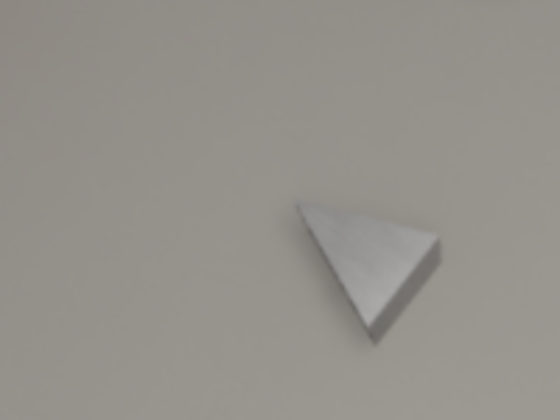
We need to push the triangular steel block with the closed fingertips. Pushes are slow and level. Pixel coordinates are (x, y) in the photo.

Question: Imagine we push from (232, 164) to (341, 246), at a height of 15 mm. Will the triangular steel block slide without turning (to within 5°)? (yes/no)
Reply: yes

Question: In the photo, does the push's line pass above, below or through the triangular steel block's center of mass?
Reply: Through it

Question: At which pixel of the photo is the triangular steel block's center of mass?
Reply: (370, 266)
